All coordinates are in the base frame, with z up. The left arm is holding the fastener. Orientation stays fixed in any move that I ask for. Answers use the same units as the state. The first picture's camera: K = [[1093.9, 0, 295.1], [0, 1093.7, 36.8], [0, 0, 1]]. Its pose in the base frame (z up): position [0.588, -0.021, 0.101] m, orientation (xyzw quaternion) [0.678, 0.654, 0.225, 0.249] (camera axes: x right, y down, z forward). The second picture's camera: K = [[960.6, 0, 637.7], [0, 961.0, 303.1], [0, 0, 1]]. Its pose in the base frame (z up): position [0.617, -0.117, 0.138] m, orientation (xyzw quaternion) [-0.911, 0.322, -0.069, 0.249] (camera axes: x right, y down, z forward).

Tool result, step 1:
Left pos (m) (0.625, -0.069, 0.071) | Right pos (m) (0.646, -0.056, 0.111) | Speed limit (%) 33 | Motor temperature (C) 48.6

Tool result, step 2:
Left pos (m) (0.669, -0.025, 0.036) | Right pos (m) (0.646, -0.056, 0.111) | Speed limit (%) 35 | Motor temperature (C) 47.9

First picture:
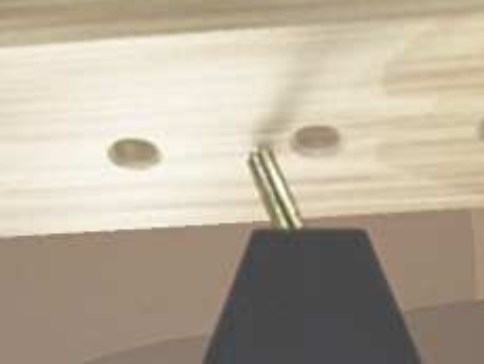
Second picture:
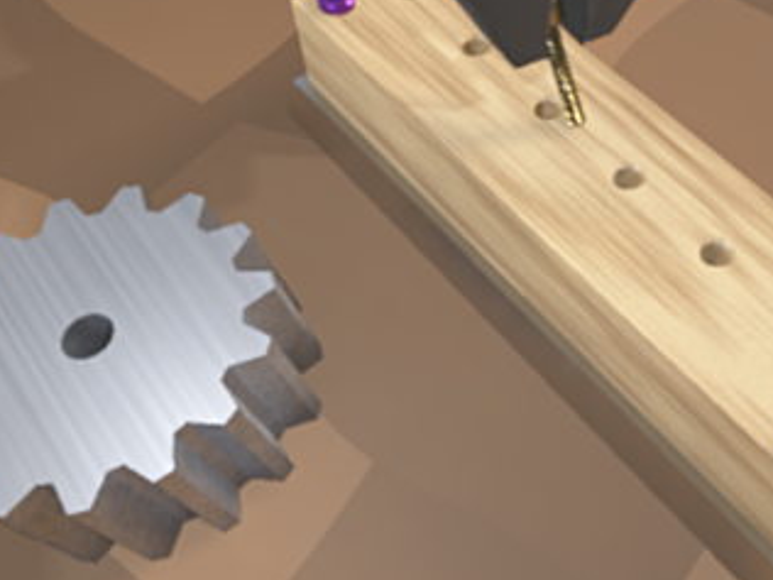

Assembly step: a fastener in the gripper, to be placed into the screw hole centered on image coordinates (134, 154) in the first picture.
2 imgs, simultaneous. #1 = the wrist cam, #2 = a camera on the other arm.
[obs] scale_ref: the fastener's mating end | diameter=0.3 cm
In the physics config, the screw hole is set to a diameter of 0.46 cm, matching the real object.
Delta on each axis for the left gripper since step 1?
(0.044, 0.044, -0.035)

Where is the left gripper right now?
(0.669, -0.025, 0.036)
